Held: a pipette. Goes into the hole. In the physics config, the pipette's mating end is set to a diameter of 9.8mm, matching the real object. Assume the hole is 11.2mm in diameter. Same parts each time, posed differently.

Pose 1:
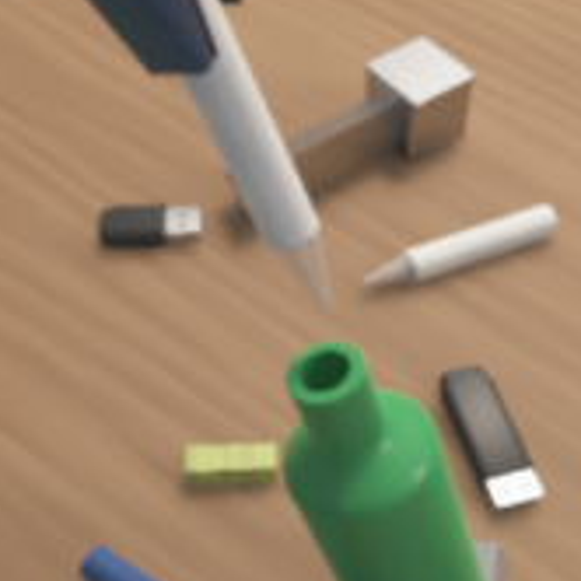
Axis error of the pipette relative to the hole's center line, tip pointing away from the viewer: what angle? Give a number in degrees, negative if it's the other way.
-11

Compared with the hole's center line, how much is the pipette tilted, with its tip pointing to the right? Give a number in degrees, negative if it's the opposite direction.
+3

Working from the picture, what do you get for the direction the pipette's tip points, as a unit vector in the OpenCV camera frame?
[0.36, 0.70, 0.62]

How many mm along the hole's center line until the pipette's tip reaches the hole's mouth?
8.8 mm

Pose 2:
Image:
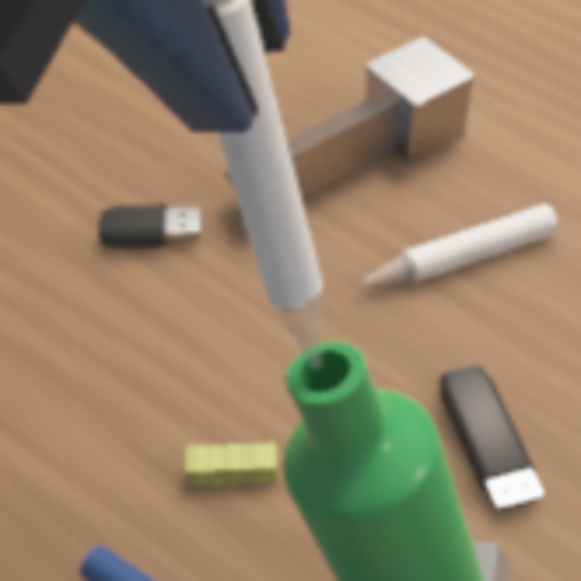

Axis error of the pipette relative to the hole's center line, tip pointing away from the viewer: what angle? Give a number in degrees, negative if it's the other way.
-10

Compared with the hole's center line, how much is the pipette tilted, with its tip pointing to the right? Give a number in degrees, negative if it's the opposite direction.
-6

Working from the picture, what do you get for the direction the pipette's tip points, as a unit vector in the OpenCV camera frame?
[0.20, 0.74, 0.64]

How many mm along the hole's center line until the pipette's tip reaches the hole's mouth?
1.4 mm

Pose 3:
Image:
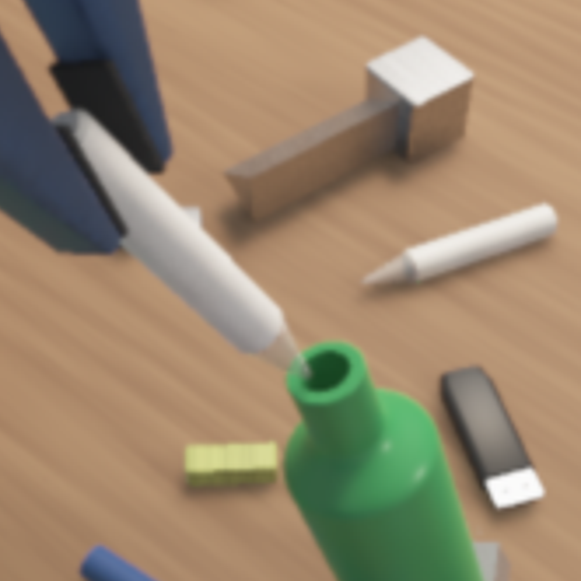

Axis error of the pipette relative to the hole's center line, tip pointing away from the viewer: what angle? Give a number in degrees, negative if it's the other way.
+3

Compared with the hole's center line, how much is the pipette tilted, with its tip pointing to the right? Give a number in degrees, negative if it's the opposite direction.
+15

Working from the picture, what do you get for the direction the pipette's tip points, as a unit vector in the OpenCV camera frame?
[0.47, 0.44, 0.76]

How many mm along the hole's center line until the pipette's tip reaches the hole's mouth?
2.4 mm

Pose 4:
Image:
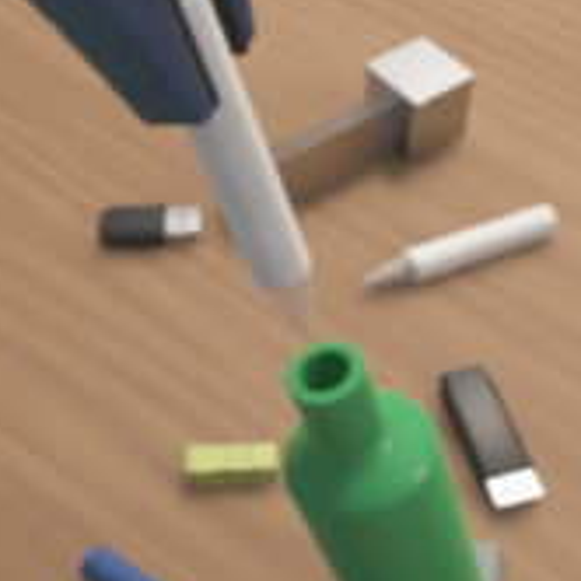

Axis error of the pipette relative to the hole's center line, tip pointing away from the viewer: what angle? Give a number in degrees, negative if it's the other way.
0

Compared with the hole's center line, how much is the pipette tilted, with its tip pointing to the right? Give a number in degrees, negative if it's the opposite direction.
0

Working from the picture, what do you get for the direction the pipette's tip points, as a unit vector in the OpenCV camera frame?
[0.26, 0.59, 0.76]

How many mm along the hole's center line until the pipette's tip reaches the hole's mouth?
10.9 mm

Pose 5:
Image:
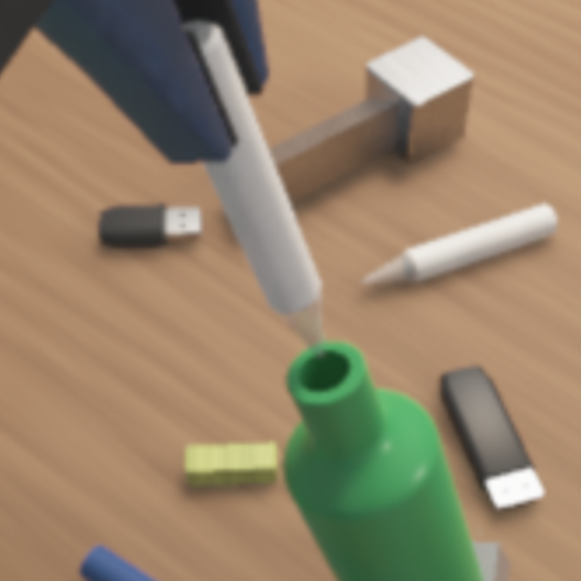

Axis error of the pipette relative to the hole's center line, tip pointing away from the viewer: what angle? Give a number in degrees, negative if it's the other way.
0

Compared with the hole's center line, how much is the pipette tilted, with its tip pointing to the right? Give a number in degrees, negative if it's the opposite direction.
0

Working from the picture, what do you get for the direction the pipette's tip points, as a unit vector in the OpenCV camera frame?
[0.27, 0.59, 0.76]

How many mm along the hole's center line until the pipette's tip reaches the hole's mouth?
0.2 mm

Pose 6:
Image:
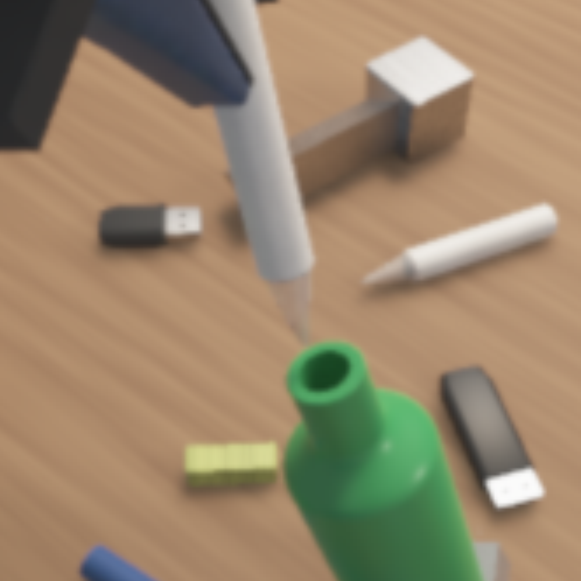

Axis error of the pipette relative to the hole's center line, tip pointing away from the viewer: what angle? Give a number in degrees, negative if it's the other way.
-11

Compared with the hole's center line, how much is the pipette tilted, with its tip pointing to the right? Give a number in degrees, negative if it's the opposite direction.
-8

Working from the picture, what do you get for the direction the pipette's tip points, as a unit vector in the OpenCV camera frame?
[0.19, 0.77, 0.62]

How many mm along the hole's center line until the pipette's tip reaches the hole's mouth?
5.4 mm

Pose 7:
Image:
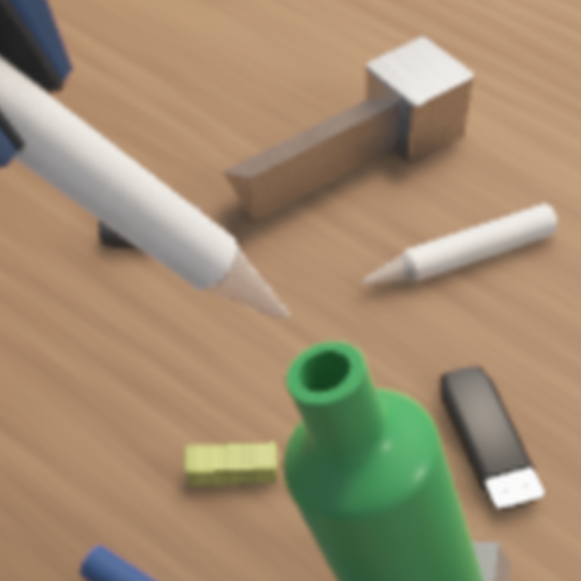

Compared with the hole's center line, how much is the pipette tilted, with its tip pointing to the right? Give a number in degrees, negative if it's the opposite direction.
+25

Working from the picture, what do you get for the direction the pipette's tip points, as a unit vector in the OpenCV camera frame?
[0.66, 0.45, 0.60]

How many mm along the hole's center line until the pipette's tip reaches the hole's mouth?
20.3 mm

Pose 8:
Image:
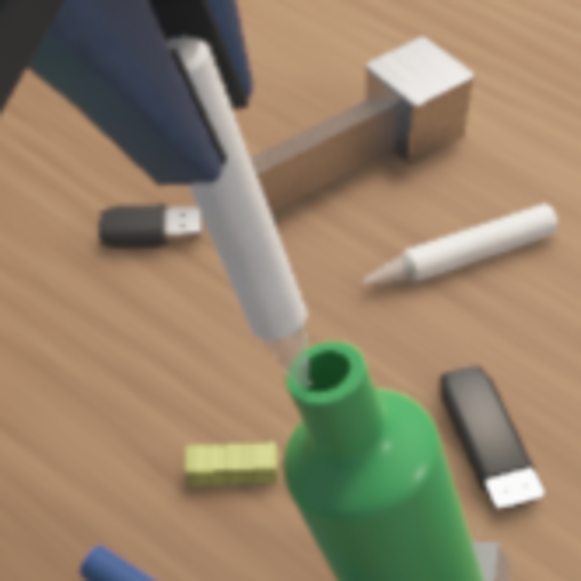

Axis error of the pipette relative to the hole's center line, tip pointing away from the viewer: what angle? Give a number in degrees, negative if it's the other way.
-2

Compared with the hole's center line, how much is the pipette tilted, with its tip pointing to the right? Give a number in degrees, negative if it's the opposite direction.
-2

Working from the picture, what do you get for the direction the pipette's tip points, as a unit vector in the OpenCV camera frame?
[0.24, 0.63, 0.74]

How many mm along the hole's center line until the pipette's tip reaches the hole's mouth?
1.6 mm
